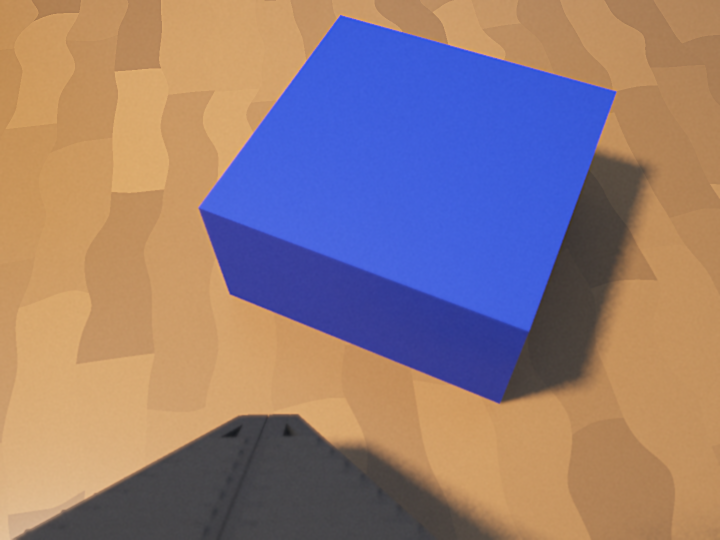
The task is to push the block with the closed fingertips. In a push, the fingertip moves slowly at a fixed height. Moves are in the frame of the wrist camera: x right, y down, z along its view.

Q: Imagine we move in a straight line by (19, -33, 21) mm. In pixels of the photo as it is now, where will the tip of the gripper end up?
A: (387, 246)

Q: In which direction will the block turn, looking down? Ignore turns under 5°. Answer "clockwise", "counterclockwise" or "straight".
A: straight
